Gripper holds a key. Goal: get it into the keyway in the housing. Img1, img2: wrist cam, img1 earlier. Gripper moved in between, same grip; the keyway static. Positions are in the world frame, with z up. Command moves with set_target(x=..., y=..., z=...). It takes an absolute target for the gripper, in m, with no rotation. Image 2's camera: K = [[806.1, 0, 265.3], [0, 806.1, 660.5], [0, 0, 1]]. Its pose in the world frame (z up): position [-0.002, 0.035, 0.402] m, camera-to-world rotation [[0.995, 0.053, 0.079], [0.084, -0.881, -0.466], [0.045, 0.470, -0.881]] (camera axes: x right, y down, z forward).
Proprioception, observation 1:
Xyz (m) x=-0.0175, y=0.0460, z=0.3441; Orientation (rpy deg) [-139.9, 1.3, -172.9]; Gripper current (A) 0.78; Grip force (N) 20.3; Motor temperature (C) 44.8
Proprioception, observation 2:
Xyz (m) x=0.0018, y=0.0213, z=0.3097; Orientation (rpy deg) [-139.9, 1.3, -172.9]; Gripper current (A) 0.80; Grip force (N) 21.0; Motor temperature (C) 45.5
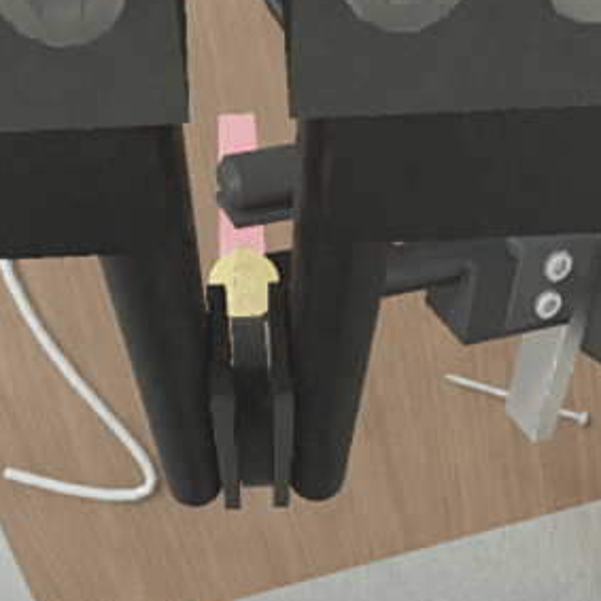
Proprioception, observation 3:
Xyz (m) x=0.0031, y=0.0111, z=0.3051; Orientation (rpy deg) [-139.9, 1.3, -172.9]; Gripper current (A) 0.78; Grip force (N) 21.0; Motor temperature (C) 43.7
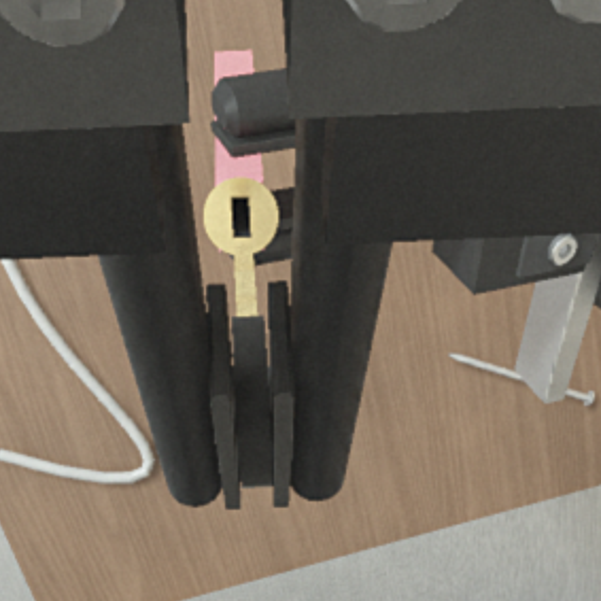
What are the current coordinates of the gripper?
x=0.0031, y=0.0111, z=0.3051
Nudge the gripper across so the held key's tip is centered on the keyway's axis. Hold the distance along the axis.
set_target(x=0.0030, y=0.0111, z=0.3051)
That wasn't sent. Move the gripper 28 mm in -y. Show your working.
Now at x=0.0031, y=0.0111, z=0.3051
Move by x=0.0000, y=-0.0280, z=0.0000
x: 0.0031 + 0.0000 = 0.0031
y: 0.0111 - 0.0280 = -0.0169
z: 0.3051 + 0.0000 = 0.3051
Answer: set_target(x=0.0031, y=-0.0169, z=0.3051)
